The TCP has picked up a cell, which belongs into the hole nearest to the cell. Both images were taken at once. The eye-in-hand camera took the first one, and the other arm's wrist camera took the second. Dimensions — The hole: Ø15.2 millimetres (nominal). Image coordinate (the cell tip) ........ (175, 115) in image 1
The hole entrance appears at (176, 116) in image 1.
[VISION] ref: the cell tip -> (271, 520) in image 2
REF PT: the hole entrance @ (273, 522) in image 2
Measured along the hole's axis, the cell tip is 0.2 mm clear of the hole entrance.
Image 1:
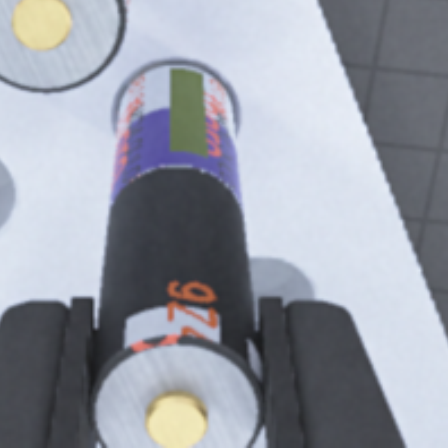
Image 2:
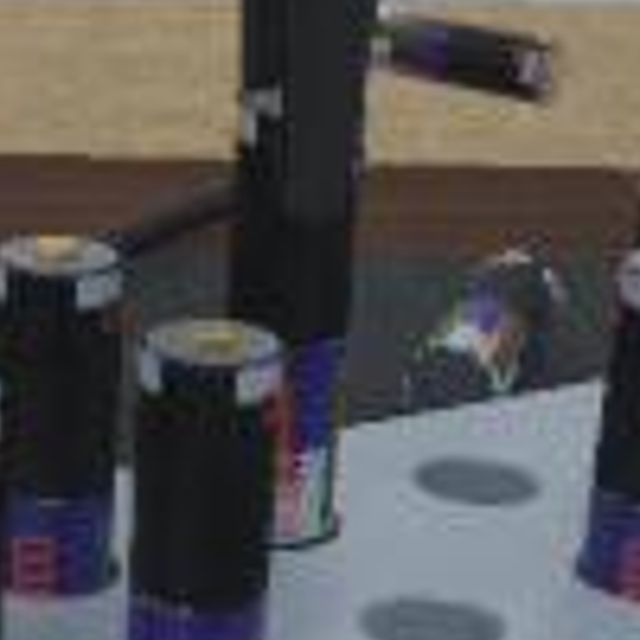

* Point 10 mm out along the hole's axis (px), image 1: (176, 157)
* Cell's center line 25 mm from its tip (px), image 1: (176, 230)
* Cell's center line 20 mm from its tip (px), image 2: (283, 361)
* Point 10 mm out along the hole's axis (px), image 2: (279, 443)
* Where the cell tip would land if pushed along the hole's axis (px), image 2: (271, 522)
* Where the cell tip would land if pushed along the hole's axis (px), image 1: (175, 115)
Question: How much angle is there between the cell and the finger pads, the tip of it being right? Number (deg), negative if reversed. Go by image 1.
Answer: 0
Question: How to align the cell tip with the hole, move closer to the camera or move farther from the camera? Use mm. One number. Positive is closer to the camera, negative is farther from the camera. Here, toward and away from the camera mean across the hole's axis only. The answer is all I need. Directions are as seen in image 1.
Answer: -0.2
